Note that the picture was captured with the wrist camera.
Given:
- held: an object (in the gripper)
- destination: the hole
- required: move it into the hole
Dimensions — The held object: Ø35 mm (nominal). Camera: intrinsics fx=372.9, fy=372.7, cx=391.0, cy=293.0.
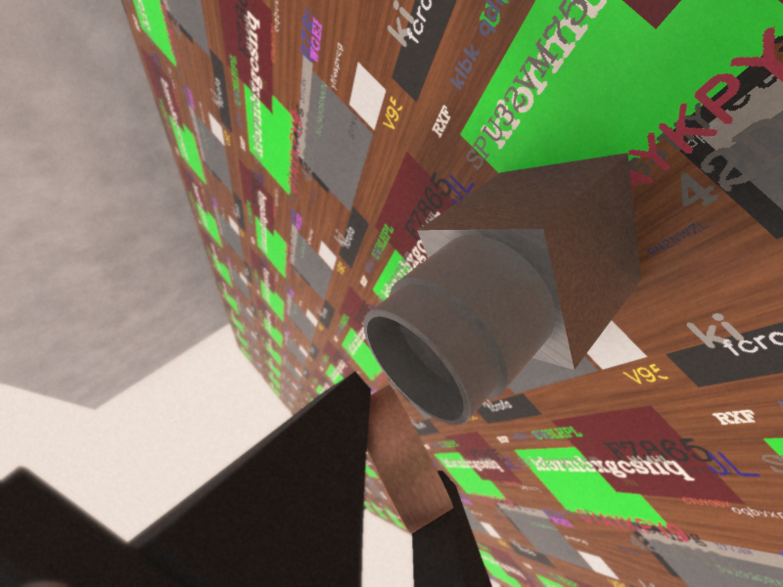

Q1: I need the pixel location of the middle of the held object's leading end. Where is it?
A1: (419, 442)
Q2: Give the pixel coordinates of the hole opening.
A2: (411, 369)
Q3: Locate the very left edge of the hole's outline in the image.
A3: (367, 324)
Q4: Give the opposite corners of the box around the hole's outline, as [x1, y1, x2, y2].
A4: [367, 316, 463, 420]
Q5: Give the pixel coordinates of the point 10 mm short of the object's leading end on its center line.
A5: (386, 461)
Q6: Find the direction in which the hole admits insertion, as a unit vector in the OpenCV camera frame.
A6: [0.70, -0.54, 0.46]
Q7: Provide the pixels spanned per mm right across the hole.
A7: 3.7
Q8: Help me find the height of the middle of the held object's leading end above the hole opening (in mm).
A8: 9.9
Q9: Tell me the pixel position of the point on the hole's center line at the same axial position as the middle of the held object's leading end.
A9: (385, 393)
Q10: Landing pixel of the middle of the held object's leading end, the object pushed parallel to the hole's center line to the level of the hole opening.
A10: (442, 417)
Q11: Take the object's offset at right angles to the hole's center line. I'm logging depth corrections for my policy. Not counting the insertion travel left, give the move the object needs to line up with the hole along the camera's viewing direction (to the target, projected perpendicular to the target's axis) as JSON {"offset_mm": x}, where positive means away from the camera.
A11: {"offset_mm": -8.1}
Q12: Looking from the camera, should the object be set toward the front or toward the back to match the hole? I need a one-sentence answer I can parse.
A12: It should be set toward the front.
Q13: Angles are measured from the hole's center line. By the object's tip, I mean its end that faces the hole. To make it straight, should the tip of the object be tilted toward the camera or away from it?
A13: The tip should be tilted 14.5° away from the camera.
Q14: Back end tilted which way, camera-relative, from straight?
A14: Away from the camera.
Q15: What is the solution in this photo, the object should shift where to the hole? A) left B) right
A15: A
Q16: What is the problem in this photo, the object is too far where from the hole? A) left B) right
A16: B
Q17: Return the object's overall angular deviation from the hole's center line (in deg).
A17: 21.3
